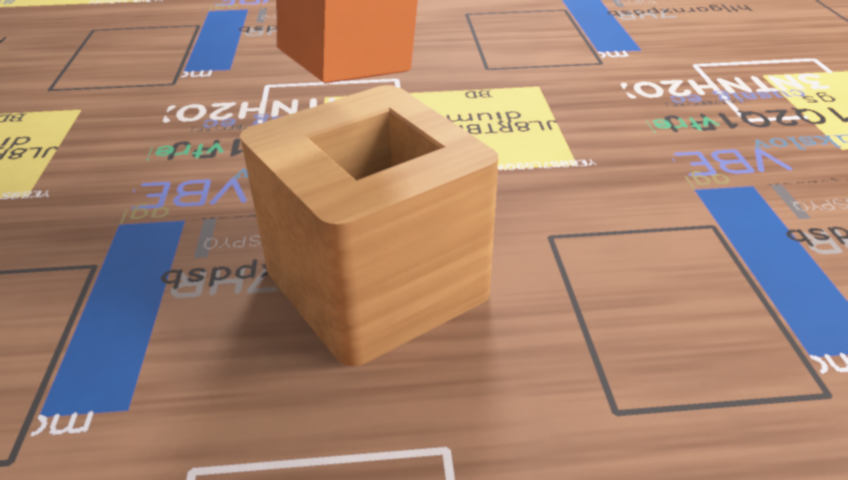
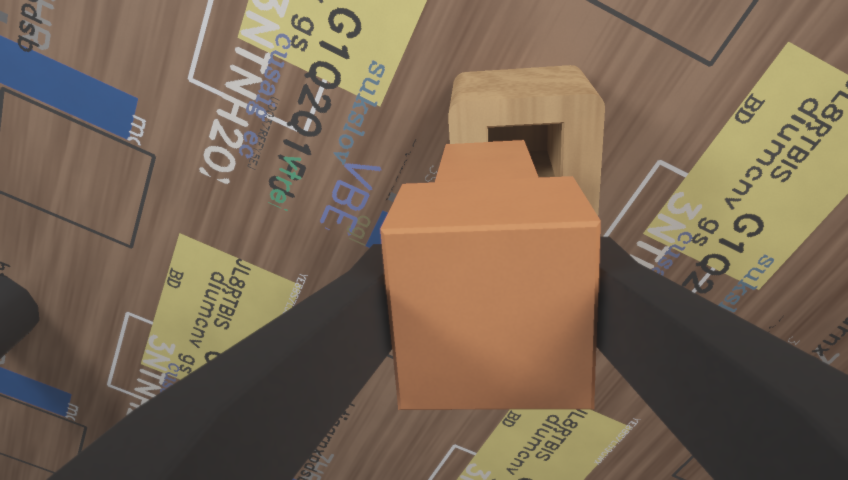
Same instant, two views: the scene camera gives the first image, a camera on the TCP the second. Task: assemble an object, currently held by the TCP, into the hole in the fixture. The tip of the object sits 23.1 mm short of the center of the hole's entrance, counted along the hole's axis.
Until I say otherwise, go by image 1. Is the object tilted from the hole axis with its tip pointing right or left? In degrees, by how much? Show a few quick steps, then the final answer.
Tip at (343, 61)
10 mm back along its center line: (344, 33)
If it were straight, that would be at (340, 34)
The difference has a component of 3.6 px right
At about 2.9 px/mm, that's 3.6 / 2.9 = 1.2 mm
Its tail end leans asin(1.2 / 10) = 7° that way, so its tip points left
So: Left, 7 degrees
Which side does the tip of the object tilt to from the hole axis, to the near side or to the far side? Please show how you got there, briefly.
If it were straight, the object would be seen about 66° from end-on
It's seen about 70° from end-on
Its tail end leans 70 - 66 = 4° to the far side, so its tip points to the near side
So: Near side
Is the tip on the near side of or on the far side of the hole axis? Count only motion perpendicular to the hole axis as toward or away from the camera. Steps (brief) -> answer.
Image 1: tip at (343, 61), hole at (373, 141)
Image 2: tip at (485, 179), hole at (524, 161)
Let g be the gap along the axis, d the offset away from image 1's camera, and s the offset to the right in image 1
s ≈ -8.7 mm
In image 1 it looks 28.5 mm out along the axis: 0.87 g + 0.5 d + 0.01 s = 28.5
In image 2 it looks 4.4 mm out along the axis: 0.36 g - 0.59 d - 0.72 s = 4.4
Solving: g = 23.0 mm, d = 17.2 mm
So: Far side
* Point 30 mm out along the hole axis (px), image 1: (368, 61)
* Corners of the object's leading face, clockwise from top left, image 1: (281, 51), (359, 42), (406, 72), (324, 83)
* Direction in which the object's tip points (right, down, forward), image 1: [-0.11, 0.82, 0.56]
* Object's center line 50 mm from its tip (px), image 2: (487, 211)
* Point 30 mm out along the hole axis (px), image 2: (529, 184)
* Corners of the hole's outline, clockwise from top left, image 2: (487, 128), (562, 124), (560, 192), (489, 195)
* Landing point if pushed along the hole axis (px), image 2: (485, 161)
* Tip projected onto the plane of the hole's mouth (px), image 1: (348, 119)
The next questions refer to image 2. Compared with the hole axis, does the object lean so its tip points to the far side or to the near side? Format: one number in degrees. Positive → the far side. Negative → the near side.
8
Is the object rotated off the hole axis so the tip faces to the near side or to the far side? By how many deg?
Far side, 8 degrees
